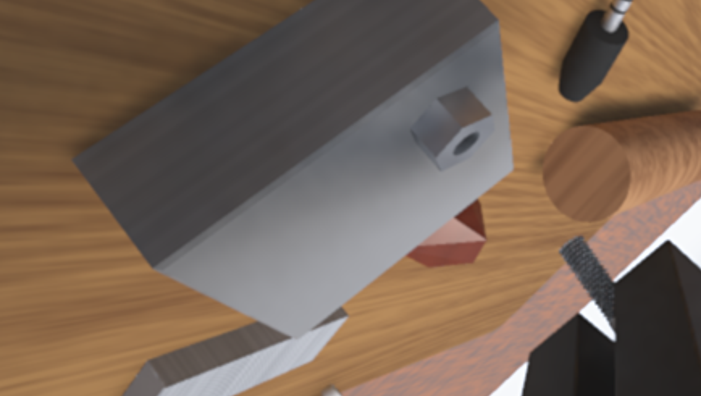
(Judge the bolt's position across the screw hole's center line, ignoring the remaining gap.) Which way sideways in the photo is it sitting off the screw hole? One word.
right

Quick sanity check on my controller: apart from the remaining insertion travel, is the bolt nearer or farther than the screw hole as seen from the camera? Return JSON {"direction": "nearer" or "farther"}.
{"direction": "farther"}

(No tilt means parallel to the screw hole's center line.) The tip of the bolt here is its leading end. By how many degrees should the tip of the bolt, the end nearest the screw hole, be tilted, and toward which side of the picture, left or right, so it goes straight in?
7° to the left

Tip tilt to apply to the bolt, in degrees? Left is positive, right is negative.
+7°
